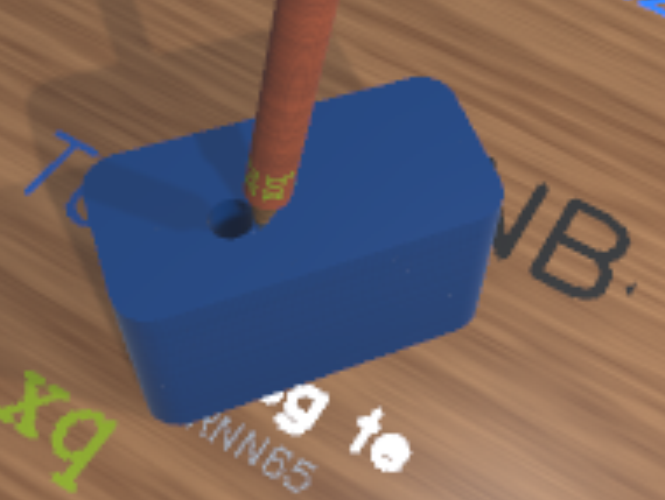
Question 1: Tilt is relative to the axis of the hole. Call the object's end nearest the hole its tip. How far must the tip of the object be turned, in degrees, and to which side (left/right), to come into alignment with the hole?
9 degrees, right

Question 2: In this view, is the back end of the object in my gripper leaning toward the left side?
No

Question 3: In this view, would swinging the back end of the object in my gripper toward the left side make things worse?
No

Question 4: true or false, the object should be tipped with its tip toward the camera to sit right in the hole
true

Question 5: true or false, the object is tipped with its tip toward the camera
false

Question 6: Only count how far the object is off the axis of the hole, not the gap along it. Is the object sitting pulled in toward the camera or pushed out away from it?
Pulled in toward the camera, 5.0 mm.

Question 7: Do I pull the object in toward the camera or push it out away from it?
Push it out away from the camera, 5.0 mm.

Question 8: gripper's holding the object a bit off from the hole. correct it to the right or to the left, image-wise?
to the left

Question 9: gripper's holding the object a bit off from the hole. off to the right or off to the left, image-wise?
to the right

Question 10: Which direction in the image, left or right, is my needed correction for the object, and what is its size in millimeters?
Left, 4.9 mm
